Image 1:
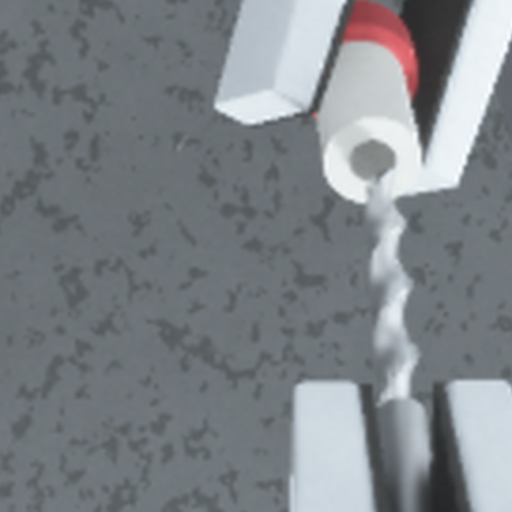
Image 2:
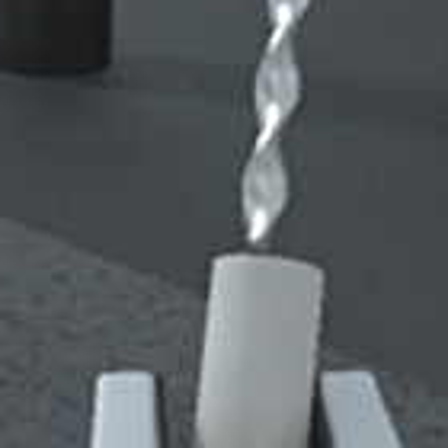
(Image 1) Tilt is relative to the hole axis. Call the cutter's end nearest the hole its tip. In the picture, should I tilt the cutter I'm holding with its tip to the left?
Yes
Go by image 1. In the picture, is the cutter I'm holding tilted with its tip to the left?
No
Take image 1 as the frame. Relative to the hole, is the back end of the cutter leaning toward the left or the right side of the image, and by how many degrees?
Toward the left side, 3 degrees
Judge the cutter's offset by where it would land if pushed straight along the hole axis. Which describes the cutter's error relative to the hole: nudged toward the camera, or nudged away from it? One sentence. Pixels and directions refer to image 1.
It's nudged away from the camera.
